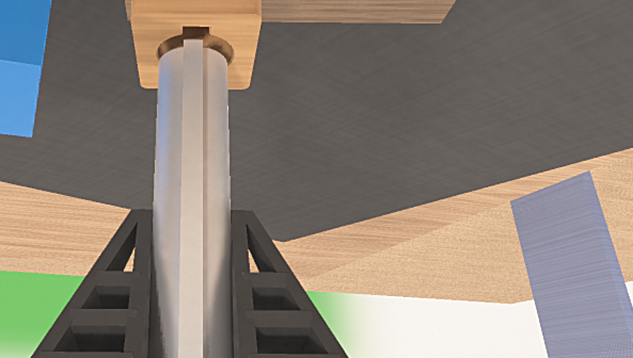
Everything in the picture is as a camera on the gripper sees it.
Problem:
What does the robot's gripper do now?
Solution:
It's lined up and straight, so push it straight in.

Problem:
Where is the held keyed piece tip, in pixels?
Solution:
(192, 61)

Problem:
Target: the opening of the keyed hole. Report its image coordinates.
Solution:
(195, 55)

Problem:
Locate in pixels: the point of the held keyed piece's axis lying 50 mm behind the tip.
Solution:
(190, 332)

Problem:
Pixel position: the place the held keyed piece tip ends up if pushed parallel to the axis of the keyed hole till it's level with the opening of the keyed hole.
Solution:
(193, 54)
